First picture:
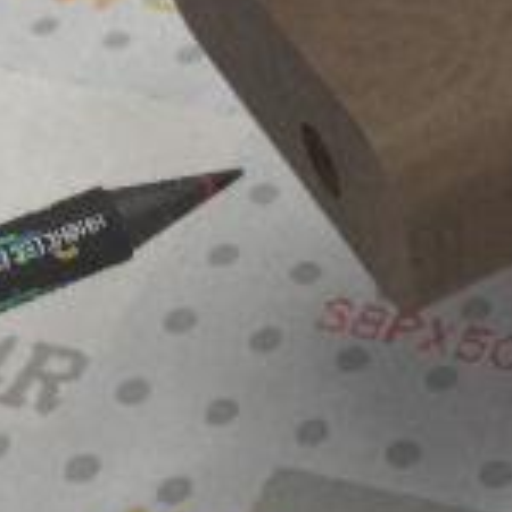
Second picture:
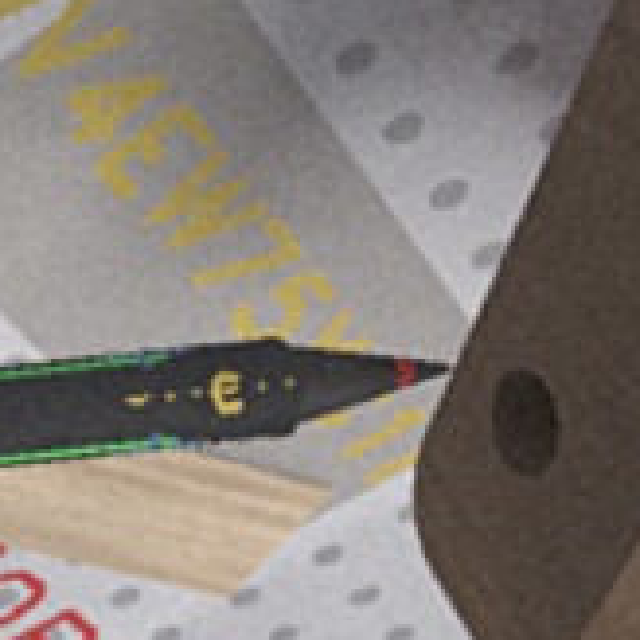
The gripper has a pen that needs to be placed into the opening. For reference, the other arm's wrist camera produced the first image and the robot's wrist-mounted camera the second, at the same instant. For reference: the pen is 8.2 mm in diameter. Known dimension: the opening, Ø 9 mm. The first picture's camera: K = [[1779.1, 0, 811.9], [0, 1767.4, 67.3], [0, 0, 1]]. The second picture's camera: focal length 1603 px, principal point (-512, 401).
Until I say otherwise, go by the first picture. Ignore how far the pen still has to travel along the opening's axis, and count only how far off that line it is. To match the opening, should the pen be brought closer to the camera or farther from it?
Closer

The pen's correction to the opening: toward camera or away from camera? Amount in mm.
Toward camera, 4.8 mm.

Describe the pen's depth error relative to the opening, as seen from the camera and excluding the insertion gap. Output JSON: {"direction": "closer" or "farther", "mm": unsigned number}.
{"direction": "farther", "mm": 4.8}

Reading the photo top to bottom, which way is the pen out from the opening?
Toward the top

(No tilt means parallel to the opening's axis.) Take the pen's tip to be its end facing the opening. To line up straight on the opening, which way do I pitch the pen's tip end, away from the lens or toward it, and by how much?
Toward the lens, 2°

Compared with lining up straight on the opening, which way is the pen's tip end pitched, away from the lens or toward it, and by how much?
Away from the lens, 2°
